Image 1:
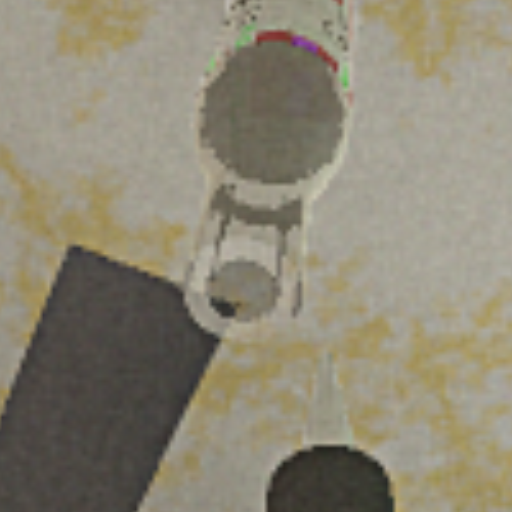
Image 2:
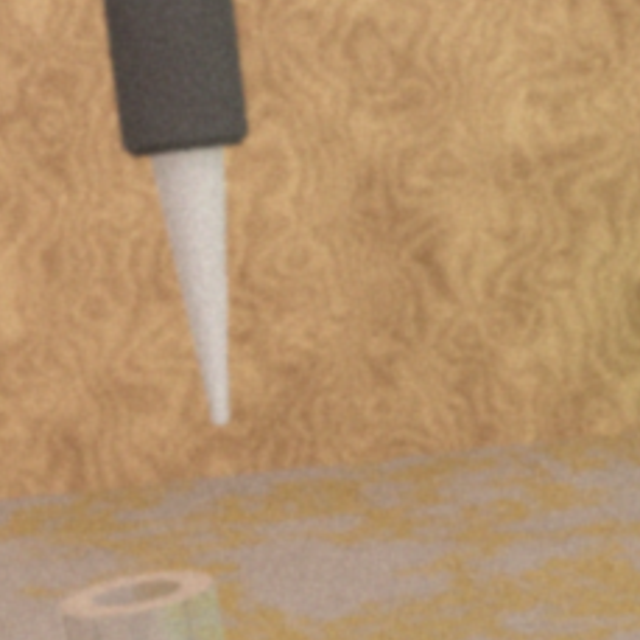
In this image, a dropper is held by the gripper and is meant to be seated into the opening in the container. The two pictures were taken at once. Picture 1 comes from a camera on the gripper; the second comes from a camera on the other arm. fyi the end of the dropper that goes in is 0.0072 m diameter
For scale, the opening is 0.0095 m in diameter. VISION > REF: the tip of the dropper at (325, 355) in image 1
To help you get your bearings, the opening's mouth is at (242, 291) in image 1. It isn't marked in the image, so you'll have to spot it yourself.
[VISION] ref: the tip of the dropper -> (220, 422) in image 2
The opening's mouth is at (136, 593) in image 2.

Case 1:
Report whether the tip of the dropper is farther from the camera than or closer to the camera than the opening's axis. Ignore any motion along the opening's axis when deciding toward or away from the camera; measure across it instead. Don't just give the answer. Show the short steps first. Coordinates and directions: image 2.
Image 2: tip at (220, 422), opening at (136, 593)
Image 1: tip at (325, 355), opening at (242, 291)
Let g be the gap along the axis, d the offset away from image 2's camera, and s the offset to the right in image 2
s ≈ 11.3 mm
In image 2 it looks 15.2 mm out along the axis: 0.97 g + 0.23 d - 0.01 s = 15.2
In image 1 it looks 6.0 mm out along the axis: 0.5 g - 0.81 d - 0.29 s = 6.0
Solving: g = 16.1 mm, d = -1.5 mm
=> closer
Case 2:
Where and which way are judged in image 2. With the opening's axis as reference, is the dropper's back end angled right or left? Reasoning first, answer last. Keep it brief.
Tip at (220, 422)
30 mm back along its center line: (182, 115)
If it were straight, that would be at (169, 116)
The difference has a component of 13.0 px right
At about 10.36 px/mm, that's 13.0 / 10.36 = 1.3 mm
Its back end leans asin(1.3 / 30) = 2° that way, so its tip points left
=> right
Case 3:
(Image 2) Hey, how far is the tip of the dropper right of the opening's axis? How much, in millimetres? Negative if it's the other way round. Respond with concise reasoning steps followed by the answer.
Tip at (220, 422), opening at (136, 593)
Gap along the axis ≈ 16.0 mm
Pushed straight in, it lands at (246, 577)
Its miss has a component of 110.9 px right
Scale that way ≈ 9.83 px/mm
Offset = 110.9 / 9.83 = 11.3 mm
=> 11.3
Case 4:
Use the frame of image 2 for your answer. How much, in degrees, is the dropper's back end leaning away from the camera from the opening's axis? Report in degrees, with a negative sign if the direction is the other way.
1
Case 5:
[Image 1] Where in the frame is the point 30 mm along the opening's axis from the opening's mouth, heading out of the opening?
(219, 424)
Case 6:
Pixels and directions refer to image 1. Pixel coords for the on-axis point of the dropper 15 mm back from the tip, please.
(327, 425)
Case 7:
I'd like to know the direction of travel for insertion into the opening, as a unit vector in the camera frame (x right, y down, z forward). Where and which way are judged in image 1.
[0.00, -0.32, 0.95]
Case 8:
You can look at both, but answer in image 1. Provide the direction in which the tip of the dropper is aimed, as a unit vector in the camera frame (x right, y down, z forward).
[-0.04, -0.29, 0.96]
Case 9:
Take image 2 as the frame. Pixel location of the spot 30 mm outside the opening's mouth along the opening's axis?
(83, 300)
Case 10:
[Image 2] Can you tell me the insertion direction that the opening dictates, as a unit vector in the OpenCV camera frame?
[0.16, 0.96, 0.22]
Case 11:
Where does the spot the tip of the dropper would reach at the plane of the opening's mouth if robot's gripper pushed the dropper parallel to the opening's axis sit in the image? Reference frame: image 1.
(328, 290)
